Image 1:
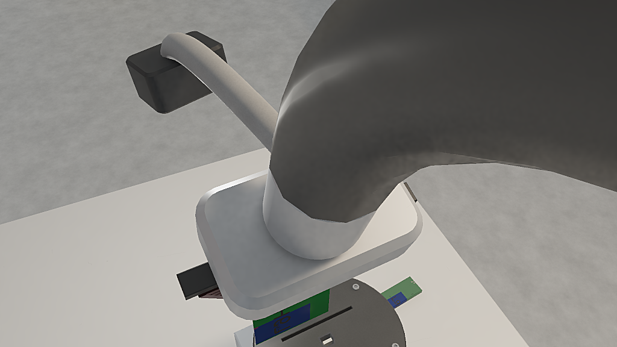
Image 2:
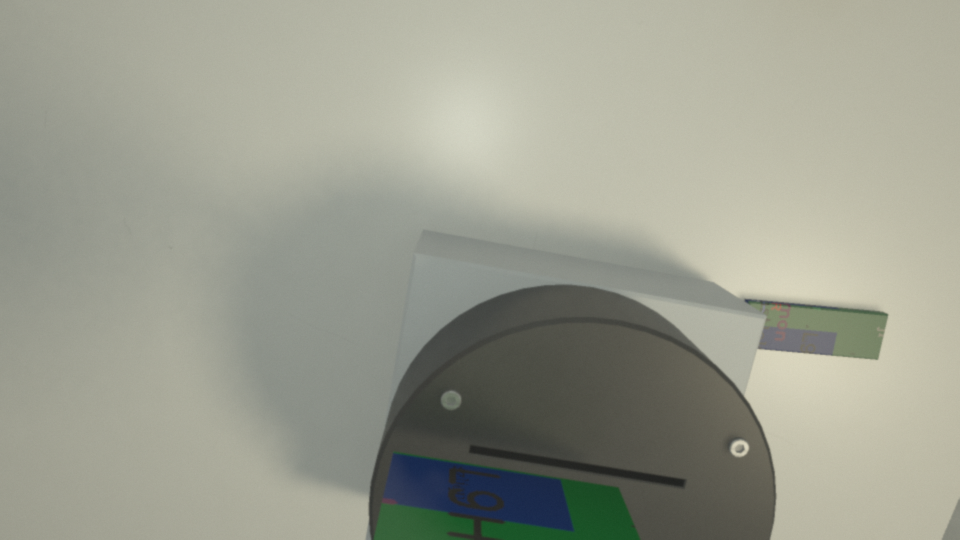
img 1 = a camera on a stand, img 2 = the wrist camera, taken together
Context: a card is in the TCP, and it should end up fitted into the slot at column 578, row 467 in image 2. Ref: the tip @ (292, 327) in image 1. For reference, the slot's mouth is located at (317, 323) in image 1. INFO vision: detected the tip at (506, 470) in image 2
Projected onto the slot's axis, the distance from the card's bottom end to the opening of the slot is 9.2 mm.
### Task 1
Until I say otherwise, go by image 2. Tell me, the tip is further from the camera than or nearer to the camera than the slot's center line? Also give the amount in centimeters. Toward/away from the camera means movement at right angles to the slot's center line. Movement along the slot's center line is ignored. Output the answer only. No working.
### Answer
nearer, 0.80 cm

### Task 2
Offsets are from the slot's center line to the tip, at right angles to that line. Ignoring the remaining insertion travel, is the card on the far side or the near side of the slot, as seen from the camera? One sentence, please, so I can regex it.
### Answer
It is on the near side.

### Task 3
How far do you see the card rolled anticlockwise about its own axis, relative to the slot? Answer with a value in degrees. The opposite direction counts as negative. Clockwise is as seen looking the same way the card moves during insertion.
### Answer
0

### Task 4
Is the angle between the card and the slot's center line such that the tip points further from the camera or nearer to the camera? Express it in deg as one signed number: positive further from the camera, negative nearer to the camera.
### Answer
0
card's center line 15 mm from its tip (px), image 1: (292, 316)
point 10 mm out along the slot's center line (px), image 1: (318, 316)
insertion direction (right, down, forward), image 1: [-0.01, 0.69, 0.72]
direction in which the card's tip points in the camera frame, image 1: [-0.01, 0.69, 0.72]
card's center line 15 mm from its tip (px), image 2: (510, 504)
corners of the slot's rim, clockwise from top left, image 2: (471, 446), (684, 480), (682, 487), (470, 453)
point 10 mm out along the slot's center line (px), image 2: (584, 487)
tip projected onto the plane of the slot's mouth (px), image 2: (504, 452)
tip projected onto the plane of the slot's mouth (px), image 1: (293, 333)

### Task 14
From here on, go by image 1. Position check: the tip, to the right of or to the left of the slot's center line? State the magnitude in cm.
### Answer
left, 1.70 cm

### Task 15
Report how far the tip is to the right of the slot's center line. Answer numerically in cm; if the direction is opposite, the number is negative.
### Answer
-1.70
